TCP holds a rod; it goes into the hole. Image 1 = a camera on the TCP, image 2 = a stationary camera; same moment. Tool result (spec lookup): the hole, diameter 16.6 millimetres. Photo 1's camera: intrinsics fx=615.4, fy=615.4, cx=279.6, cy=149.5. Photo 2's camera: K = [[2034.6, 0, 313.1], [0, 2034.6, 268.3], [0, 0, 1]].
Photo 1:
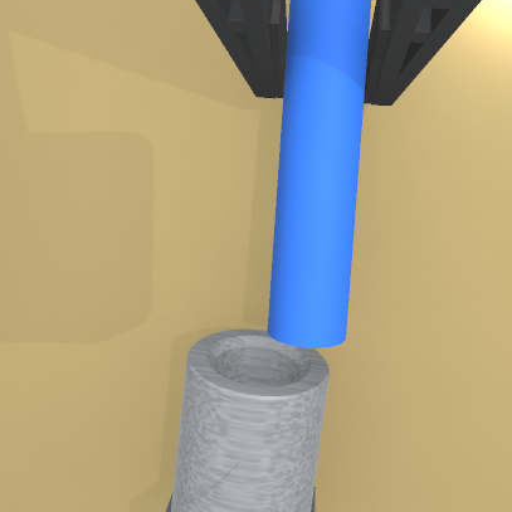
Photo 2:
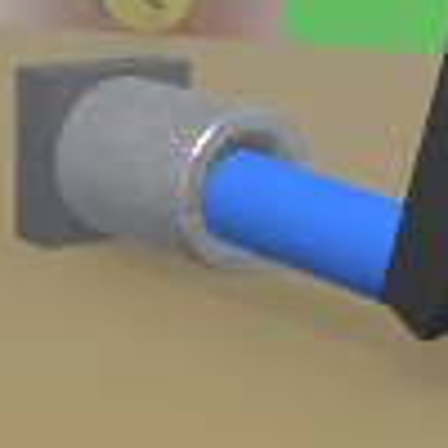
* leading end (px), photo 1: (306, 333)
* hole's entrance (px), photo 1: (258, 359)
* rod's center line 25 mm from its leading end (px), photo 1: (316, 197)
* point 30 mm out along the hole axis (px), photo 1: (277, 202)
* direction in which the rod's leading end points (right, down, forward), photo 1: [-0.07, 1.00, 0.06]
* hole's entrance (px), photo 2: (249, 191)
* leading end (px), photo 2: (237, 196)
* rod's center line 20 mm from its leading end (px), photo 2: (329, 230)
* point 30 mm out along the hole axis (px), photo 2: (379, 228)
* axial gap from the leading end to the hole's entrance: 7.0 mm
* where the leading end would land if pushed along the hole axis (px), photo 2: (208, 187)
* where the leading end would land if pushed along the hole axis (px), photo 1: (301, 369)
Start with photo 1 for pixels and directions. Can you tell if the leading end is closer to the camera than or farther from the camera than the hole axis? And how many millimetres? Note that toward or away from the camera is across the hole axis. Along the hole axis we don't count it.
1.6 mm closer
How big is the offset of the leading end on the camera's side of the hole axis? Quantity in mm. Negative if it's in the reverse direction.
1.6
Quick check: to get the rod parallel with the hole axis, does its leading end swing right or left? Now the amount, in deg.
3 degrees left
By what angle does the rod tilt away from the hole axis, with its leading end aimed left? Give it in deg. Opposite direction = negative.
-3
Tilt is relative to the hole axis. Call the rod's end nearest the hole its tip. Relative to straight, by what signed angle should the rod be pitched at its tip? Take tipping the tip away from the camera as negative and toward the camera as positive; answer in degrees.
-4°
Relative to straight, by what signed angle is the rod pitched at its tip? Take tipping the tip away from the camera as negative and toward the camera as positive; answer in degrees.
+4°
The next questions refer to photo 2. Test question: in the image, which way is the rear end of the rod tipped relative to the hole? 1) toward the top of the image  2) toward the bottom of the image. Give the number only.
2
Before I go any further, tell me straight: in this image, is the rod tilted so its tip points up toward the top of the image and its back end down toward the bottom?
Yes
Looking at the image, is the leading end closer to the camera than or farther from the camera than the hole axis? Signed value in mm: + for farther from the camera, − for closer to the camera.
-8.2
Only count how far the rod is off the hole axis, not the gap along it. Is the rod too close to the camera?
Yes.
